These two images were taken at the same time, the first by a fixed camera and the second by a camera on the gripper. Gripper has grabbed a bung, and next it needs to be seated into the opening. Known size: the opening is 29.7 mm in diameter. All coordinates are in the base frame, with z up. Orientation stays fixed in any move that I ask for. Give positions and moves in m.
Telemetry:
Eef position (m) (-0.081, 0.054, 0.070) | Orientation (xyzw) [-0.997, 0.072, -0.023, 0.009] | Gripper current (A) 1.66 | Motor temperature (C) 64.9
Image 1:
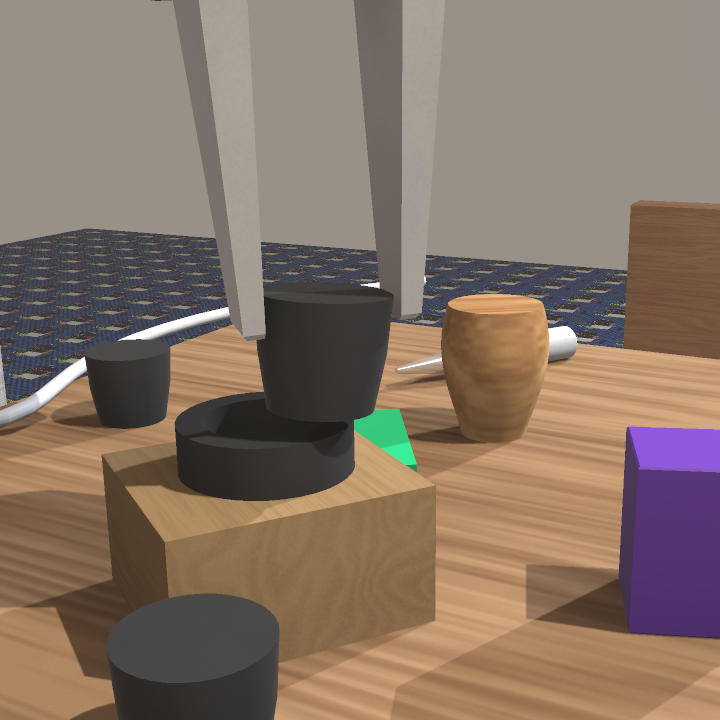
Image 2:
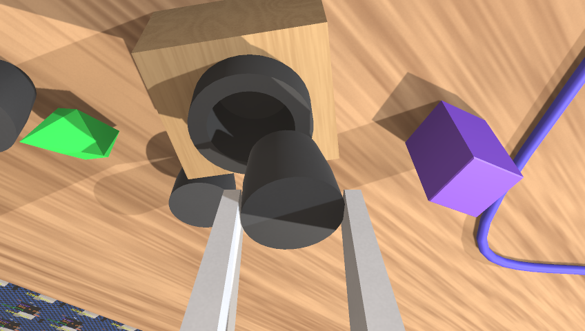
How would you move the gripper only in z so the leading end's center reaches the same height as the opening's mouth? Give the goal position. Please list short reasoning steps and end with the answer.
Now at (-0.081, 0.054, 0.070)
Move by (0.000, 0.000, -0.004)
x: -0.081 + 0.000 = -0.081
y: 0.054 + 0.000 = 0.054
z: 0.070 - 0.004 = 0.066
Answer: (-0.081, 0.054, 0.066)
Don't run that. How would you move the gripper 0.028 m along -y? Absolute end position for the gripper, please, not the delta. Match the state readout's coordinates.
(-0.081, 0.026, 0.070)
